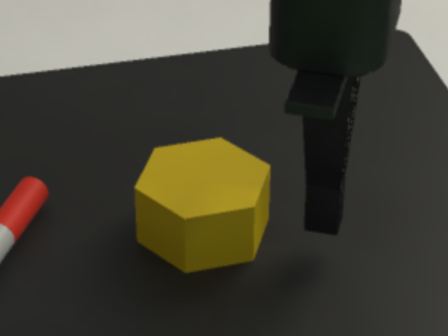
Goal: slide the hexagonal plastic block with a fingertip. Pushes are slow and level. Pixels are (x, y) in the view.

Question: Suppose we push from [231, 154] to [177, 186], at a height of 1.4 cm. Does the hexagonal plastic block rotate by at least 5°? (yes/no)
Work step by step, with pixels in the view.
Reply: In the view, it goes mostly left.
The center of mass is at [203, 203]. Projected to the push's height, it's at [203, 208].
The push's line passes above the center of mass.
Pushing left, above the center of mass, turns it counterclockwise.
Answer: yes
